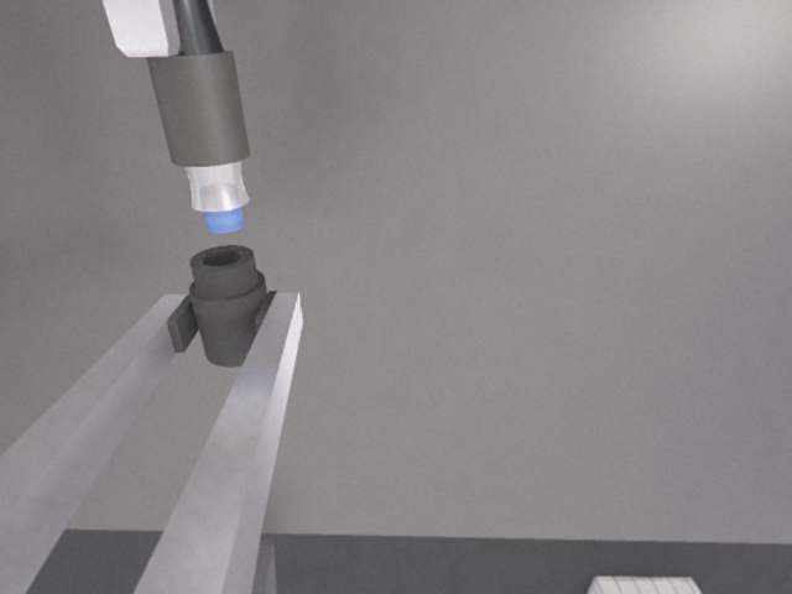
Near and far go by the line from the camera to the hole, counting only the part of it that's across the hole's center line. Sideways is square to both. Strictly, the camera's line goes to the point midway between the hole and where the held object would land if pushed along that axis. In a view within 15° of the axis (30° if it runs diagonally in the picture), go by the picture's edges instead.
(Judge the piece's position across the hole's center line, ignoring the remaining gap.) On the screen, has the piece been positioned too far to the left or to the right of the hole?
It has been positioned too far to the right.
